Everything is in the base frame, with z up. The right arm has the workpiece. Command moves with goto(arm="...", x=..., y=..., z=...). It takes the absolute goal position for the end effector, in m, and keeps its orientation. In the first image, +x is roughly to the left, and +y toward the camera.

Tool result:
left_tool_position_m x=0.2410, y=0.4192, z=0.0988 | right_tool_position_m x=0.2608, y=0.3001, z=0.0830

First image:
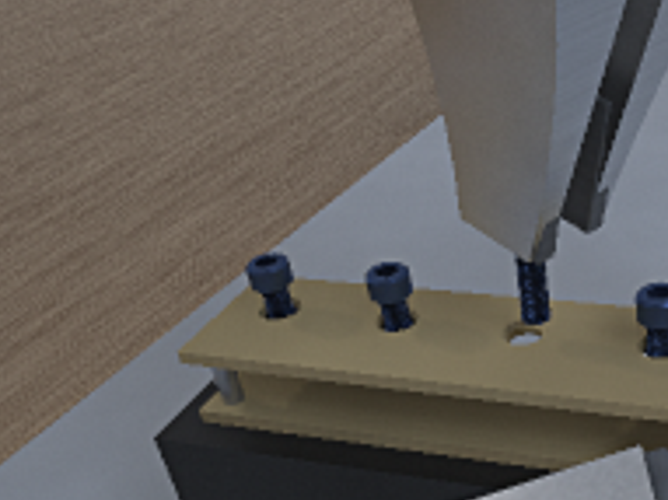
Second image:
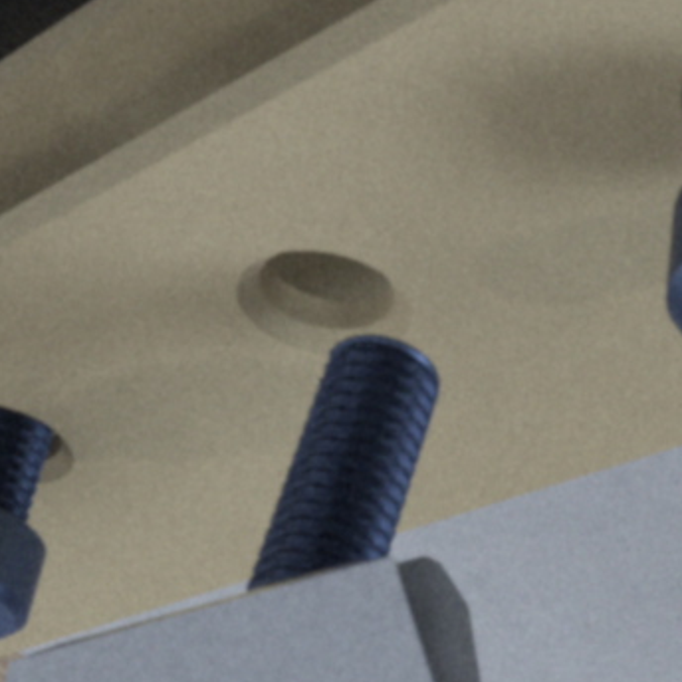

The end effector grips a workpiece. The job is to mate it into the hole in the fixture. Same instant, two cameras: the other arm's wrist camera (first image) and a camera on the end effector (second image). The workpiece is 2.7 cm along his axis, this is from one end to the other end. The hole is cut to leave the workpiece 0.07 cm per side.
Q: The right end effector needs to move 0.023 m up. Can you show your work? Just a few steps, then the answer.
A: Now at x=0.2608, y=0.3001, z=0.0830
Move by x=0.0000, y=0.0000, z=0.0230
x: 0.2608 + 0.0000 = 0.2608
y: 0.3001 + 0.0000 = 0.3001
z: 0.0830 + 0.0230 = 0.1060
=> goto(arm="right", x=0.2608, y=0.3001, z=0.1060)
